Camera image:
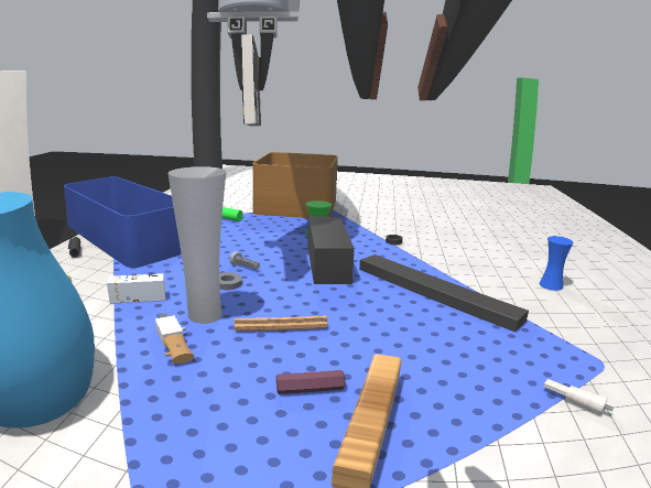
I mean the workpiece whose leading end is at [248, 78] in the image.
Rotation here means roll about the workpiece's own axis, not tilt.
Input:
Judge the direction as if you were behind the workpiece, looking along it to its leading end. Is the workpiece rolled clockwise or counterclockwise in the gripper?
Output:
clockwise

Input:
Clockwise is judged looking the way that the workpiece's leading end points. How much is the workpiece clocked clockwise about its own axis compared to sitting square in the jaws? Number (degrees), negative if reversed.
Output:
2
